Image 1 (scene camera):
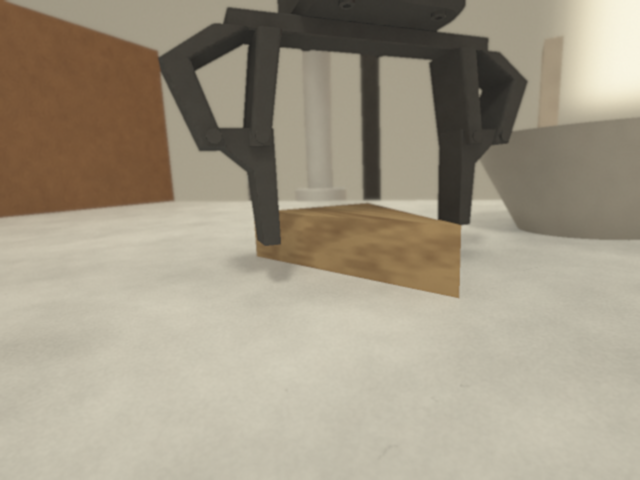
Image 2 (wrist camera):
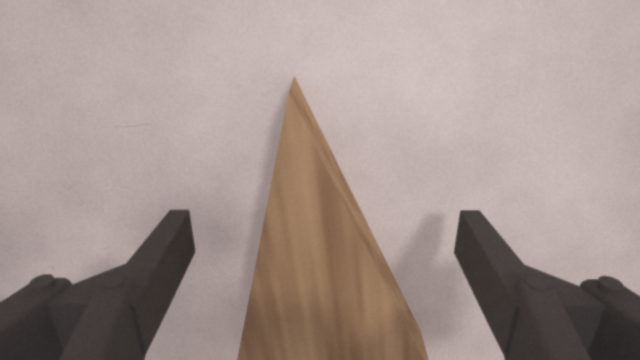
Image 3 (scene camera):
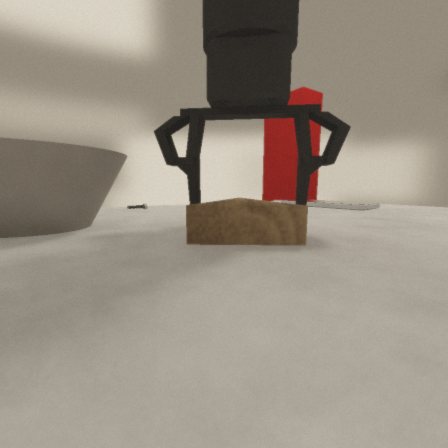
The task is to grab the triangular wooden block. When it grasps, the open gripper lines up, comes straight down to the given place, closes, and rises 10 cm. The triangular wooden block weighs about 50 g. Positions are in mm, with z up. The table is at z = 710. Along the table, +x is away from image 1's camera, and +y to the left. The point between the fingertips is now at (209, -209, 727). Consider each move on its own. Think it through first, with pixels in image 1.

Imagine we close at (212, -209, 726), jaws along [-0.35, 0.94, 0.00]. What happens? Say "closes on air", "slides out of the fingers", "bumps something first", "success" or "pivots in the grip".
Open fingertips: (275, 241) and (444, 224)
Their height above the table: 16 mm
Way in: clear.
The fingers overlap it by 7 mm from their tips.
Width at the pads: 35 mm
Once gripped, the pads press on it about 20° from head-on.
Weight: about 50 g
Center of mass: (347, 235), 22 mm horizontally from the middle of where it's gripped
The pads can hold that.
Answer: success

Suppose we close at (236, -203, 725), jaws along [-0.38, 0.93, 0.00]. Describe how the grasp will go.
Open fingertips: (270, 236) and (416, 221)
Their height above the table: 15 mm
Way in: clear.
The fingers overlap it by 9 mm from their tips.
Width at the pads: 52 mm
Once gripped, the pads press on it about 20° from head-on.
Weight: about 50 g
Center of mass: (347, 235), 2 mm horizontally from the middle of where it's gripped
The pads can hold that.
Answer: It's held firmly, and lifts cleanly.
